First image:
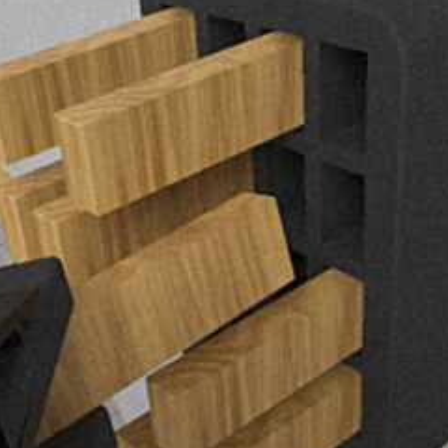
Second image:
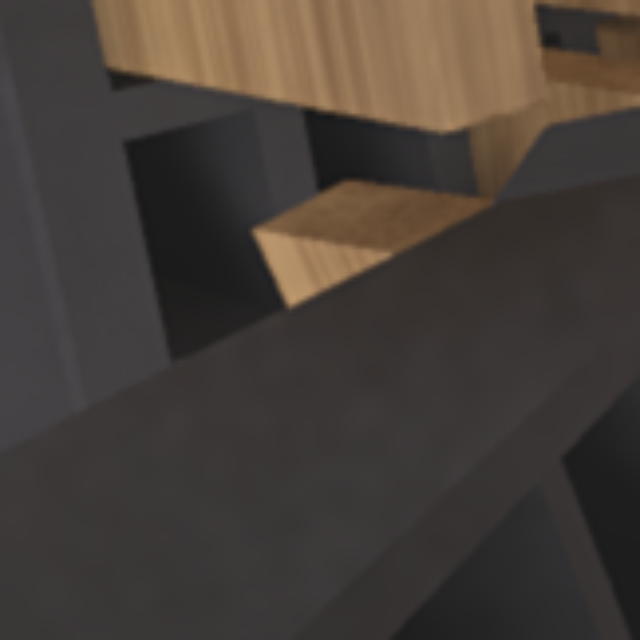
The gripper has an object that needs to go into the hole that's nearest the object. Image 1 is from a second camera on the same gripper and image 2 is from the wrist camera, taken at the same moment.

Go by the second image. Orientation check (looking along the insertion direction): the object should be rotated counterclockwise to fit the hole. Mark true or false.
False

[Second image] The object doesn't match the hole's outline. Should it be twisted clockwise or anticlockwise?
clockwise

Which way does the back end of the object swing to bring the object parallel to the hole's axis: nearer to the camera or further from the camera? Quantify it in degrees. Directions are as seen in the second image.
2 degrees further

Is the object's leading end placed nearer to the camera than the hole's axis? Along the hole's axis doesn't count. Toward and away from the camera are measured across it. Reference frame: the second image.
no

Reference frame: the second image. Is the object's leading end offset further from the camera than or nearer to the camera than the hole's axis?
further

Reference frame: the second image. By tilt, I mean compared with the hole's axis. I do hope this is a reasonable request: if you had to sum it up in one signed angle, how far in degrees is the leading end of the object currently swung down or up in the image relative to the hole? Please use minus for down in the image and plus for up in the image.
-3°

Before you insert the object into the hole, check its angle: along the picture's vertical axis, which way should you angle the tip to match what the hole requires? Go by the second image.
Up
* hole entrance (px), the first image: (342, 212)
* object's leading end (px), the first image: (270, 234)
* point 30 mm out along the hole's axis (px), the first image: (212, 283)
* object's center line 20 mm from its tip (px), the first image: (177, 290)
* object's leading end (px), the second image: (339, 295)
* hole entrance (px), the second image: (212, 234)
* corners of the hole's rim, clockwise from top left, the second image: (122, 141), (253, 108), (295, 320), (170, 362)
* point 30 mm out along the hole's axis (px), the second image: (425, 295)
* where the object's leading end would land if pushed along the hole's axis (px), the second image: (230, 262)
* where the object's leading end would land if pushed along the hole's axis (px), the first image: (338, 198)
